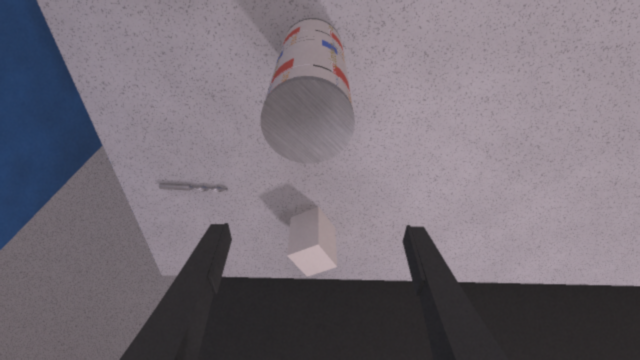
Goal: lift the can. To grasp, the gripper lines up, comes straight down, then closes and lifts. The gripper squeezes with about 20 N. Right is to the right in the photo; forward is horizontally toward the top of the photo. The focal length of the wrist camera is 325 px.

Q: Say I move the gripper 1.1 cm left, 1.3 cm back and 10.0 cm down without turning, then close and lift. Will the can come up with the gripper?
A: No.
